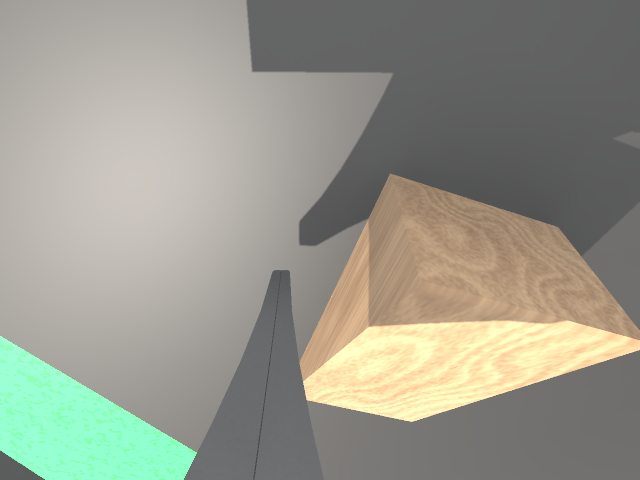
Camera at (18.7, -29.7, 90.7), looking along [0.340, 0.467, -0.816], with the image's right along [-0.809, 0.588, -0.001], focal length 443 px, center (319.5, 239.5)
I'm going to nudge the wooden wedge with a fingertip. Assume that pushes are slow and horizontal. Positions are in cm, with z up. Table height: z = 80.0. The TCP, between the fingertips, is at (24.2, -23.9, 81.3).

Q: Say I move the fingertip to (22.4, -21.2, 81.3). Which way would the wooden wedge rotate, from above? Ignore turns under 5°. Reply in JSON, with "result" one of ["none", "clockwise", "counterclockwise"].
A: {"result": "none"}
